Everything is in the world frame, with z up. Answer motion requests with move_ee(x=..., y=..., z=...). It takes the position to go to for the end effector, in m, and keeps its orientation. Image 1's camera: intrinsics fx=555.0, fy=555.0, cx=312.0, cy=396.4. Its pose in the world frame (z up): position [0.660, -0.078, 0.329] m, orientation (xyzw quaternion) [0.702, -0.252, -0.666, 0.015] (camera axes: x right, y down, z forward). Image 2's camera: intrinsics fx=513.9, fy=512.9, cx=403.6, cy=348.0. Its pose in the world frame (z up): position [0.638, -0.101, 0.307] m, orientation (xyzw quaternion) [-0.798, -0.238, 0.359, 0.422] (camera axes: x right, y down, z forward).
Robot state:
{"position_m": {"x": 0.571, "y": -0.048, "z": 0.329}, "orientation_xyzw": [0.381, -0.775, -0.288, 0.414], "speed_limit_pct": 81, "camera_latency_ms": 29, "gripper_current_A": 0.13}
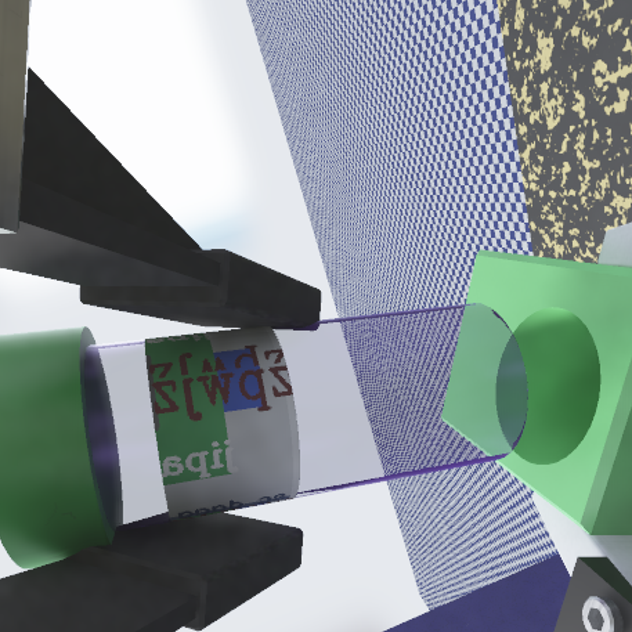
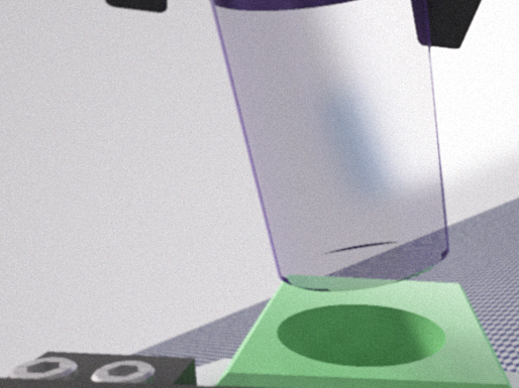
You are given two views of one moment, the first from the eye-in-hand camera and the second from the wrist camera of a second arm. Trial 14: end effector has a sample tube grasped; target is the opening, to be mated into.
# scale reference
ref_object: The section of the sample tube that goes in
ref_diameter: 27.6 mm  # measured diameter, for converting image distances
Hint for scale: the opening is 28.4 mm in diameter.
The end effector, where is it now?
{"x": 0.571, "y": -0.048, "z": 0.329}
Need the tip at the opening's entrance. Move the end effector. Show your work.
Now at {"x": 0.571, "y": -0.048, "z": 0.329}
Move by {"x": -0.003, "y": -0.004, "z": -0.010}
x: 0.571 - 0.003 = 0.568
y: -0.048 - 0.004 = -0.052
z: 0.329 - 0.010 = 0.319
=> move_ee(x=0.568, y=-0.052, z=0.319)
